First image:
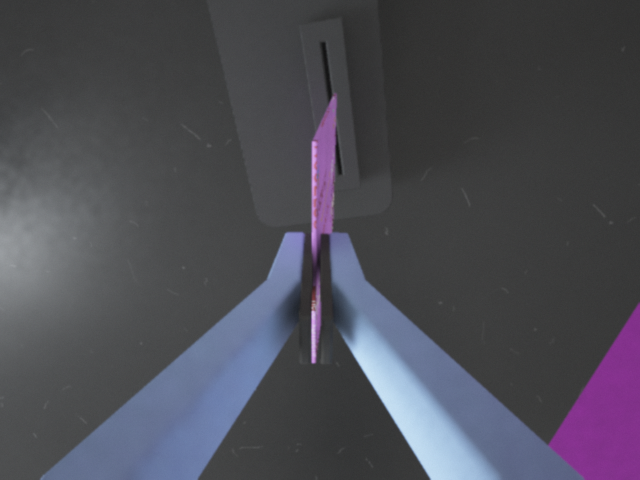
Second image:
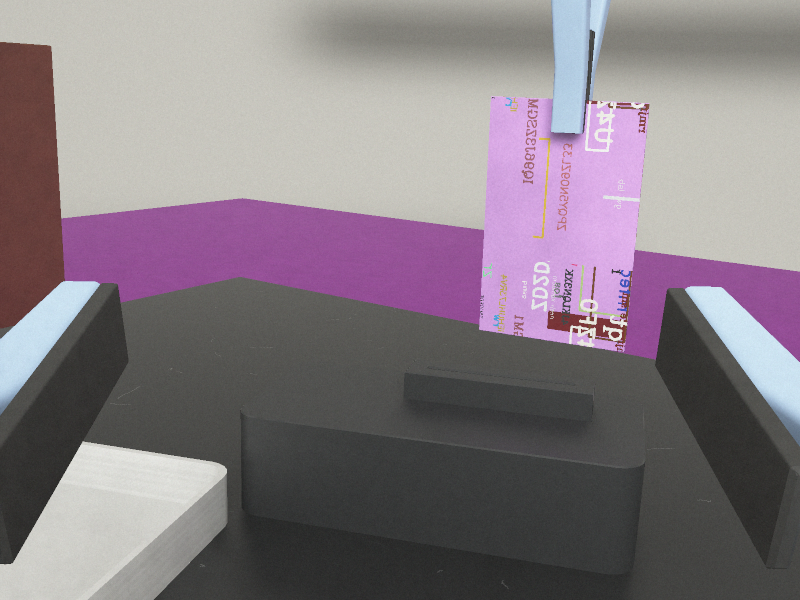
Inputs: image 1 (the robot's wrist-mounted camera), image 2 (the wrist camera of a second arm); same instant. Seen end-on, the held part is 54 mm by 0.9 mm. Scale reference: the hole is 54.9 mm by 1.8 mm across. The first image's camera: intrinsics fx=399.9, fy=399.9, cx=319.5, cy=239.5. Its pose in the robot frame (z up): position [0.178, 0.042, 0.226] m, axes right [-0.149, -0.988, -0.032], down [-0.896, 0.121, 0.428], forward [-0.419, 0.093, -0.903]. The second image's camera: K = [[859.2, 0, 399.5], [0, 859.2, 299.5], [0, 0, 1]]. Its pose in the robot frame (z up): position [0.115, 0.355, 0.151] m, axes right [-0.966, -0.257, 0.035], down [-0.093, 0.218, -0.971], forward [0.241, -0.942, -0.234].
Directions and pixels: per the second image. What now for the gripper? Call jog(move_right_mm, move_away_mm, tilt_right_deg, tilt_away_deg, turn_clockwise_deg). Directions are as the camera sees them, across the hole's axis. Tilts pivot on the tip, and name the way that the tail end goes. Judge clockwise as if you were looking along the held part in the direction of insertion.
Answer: jog(-17.2, 3.7, 0, 3, -9)
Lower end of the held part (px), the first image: (333, 163)
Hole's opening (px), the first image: (332, 113)
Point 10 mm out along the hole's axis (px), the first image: (332, 116)
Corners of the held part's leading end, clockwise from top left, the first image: (334, 97), (336, 97), (333, 221), (331, 221)
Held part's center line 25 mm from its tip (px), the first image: (330, 181)
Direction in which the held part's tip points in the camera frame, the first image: [0.08, -0.43, 0.90]
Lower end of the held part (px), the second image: (549, 340)
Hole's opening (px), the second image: (499, 375)
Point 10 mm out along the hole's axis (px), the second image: (501, 350)
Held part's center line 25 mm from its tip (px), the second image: (554, 274)
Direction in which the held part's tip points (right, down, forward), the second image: [-0.02, 0.96, 0.28]
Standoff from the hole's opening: 16.1 mm
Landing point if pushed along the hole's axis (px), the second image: (546, 382)
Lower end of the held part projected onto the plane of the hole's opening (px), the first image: (333, 154)
